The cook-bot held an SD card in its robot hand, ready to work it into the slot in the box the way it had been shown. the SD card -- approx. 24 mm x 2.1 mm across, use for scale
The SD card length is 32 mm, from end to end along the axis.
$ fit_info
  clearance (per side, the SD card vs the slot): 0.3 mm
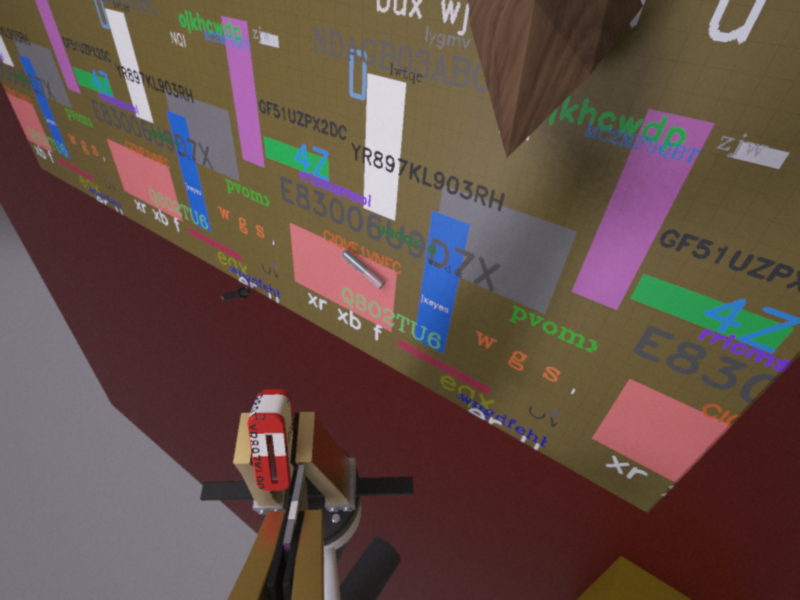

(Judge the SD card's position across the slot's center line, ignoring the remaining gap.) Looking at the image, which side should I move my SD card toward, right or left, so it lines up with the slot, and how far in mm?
Left, 14 mm

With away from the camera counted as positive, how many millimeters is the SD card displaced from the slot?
10 mm

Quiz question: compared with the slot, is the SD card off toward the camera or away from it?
Away from it

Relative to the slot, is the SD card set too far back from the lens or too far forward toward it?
Too far back from the lens, 10 mm.
